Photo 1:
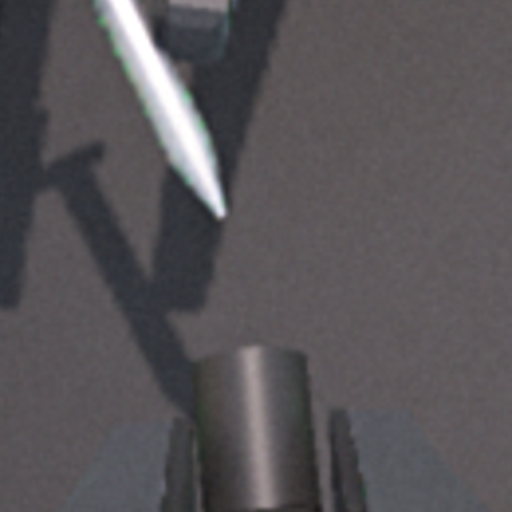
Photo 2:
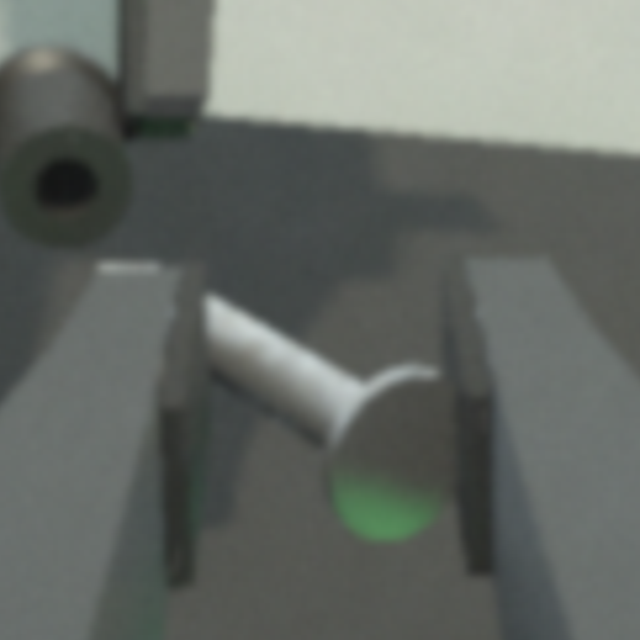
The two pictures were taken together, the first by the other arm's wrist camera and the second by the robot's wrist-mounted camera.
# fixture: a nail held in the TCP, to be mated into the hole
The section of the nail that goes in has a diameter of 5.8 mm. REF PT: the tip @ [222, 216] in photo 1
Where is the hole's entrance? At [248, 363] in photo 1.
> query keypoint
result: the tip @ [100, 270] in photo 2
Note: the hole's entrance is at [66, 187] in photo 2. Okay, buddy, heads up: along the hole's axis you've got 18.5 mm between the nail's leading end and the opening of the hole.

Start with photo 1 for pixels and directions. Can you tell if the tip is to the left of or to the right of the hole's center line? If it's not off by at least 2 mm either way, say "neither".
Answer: neither

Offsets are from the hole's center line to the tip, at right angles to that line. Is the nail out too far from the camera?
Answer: Yes

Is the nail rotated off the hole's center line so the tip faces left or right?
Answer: right

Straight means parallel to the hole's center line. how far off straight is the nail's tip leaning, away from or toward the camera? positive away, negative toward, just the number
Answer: +6°

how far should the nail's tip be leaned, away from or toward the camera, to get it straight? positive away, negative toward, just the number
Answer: -6°
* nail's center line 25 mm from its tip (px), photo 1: [134, 37]
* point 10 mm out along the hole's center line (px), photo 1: [240, 281]
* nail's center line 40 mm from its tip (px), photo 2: [334, 413]
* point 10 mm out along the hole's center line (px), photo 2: [76, 226]
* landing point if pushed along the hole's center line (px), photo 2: [81, 195]
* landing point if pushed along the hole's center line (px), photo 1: [236, 366]
